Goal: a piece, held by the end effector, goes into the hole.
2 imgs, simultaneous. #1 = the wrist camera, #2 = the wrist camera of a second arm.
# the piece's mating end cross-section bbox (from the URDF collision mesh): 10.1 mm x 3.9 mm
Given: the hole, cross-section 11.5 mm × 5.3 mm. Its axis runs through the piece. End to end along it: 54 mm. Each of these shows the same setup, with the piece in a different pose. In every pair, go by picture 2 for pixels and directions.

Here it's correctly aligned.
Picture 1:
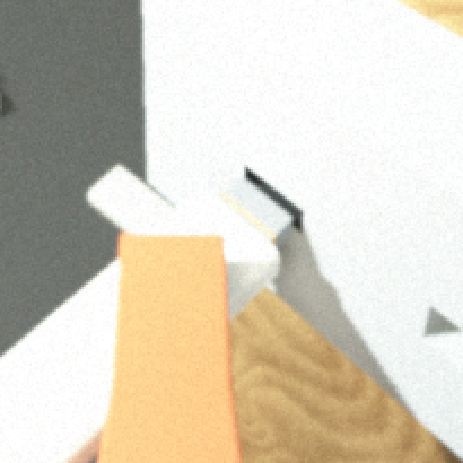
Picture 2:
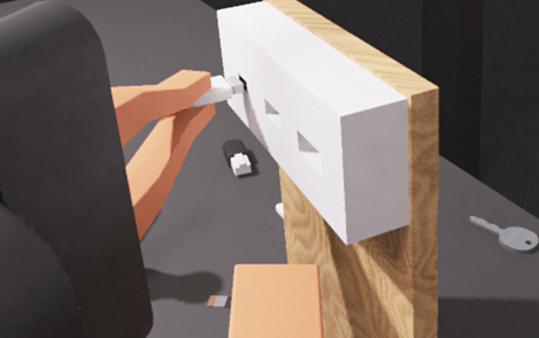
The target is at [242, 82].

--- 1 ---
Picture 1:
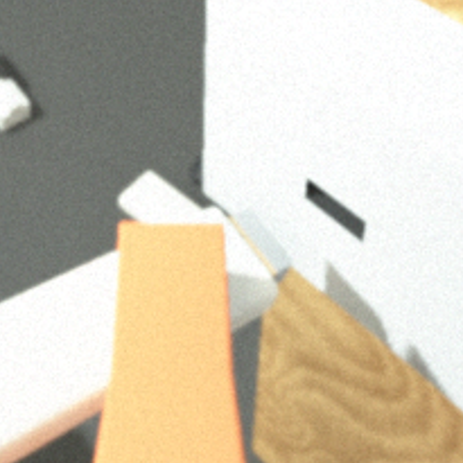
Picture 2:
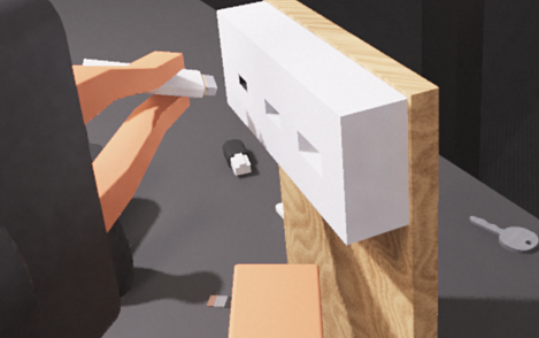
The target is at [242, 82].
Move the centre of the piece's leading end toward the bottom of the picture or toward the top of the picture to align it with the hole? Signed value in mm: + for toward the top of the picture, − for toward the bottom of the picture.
-1.7

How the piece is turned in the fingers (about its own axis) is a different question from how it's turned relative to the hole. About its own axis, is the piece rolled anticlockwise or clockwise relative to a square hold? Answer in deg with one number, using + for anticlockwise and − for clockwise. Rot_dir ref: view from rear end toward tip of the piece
-9

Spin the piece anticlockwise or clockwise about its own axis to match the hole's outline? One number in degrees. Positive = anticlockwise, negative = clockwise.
10

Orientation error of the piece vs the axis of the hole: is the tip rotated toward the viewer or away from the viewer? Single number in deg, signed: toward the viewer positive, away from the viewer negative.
-3
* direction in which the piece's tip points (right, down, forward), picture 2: [0.93, 0.11, 0.35]

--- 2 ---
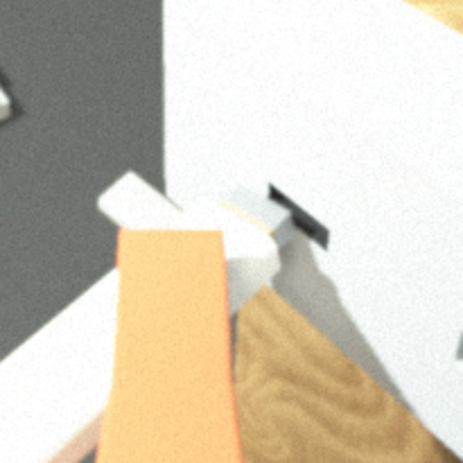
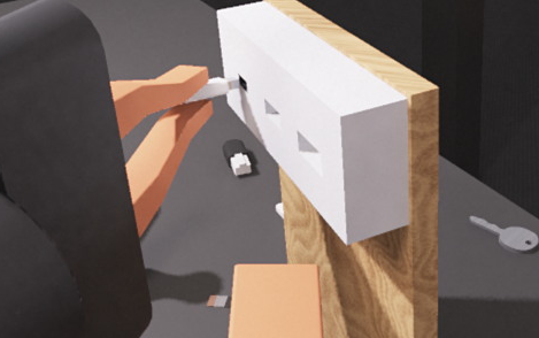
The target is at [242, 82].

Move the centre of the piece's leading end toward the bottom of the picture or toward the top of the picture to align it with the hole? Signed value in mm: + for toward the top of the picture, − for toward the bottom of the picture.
-0.9

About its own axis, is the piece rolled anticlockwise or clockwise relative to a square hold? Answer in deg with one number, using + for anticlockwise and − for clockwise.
16

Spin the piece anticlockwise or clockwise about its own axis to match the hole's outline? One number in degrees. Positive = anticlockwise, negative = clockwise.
-16

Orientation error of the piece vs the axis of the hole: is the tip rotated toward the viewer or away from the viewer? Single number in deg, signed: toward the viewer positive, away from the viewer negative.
1
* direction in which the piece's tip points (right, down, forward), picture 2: [0.93, -0.20, 0.32]

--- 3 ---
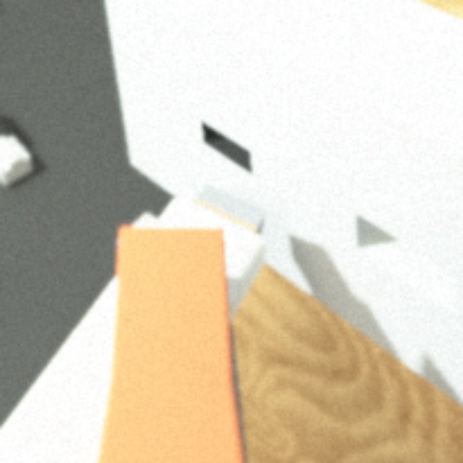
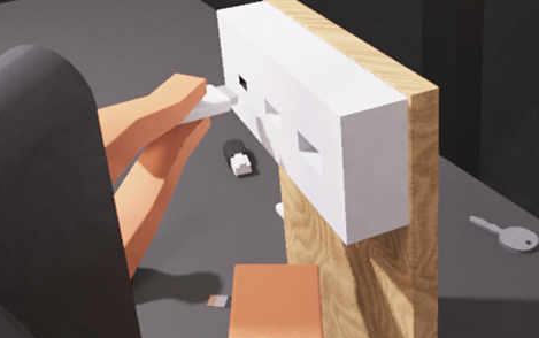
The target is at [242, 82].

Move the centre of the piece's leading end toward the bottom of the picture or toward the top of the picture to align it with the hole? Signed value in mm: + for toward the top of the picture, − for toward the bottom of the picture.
3.6

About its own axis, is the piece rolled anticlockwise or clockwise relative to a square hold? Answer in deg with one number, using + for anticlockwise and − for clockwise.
-2

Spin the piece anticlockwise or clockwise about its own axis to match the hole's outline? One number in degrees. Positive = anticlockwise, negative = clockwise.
9

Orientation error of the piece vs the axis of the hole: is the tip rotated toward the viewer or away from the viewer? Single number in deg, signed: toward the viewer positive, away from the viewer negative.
-20
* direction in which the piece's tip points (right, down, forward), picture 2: [0.75, -0.17, 0.63]

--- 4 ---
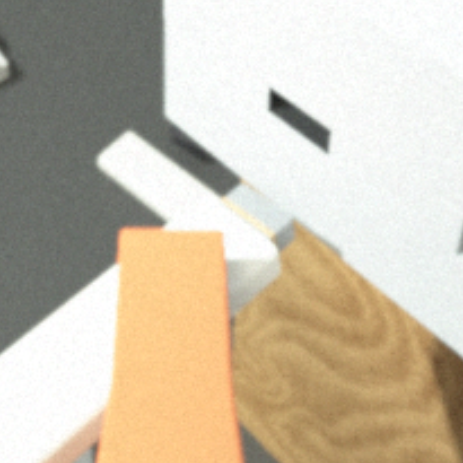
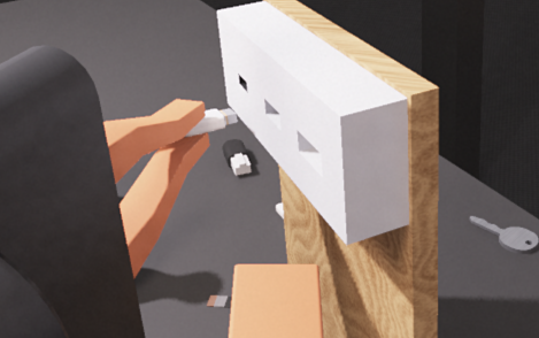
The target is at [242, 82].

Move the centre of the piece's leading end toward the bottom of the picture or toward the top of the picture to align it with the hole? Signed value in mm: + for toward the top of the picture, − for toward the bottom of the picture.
12.5

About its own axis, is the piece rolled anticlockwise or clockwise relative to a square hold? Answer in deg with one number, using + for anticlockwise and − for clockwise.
11

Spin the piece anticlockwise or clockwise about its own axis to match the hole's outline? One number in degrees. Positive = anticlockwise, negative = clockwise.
-11

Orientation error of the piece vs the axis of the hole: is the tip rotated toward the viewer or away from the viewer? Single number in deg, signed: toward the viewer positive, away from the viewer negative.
2
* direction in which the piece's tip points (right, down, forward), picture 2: [0.93, -0.19, 0.30]

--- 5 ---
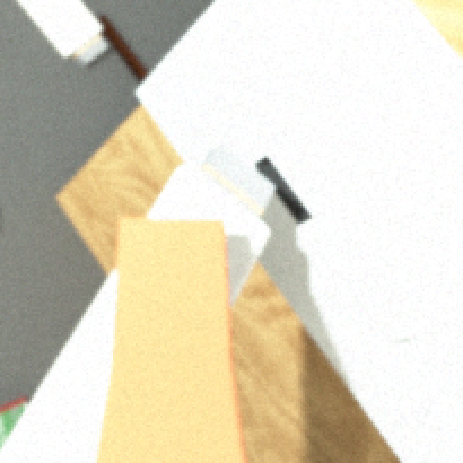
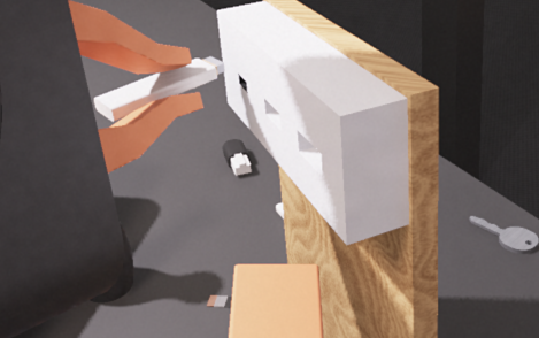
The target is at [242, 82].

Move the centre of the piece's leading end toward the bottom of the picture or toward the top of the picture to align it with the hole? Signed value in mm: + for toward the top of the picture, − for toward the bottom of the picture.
-10.4

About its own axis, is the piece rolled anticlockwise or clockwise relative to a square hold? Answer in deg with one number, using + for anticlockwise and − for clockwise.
-30

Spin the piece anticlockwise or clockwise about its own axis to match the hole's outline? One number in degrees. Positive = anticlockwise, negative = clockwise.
2

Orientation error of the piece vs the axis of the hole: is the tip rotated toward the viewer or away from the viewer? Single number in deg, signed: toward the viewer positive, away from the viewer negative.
-15
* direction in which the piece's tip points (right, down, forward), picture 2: [0.76, -0.32, 0.56]
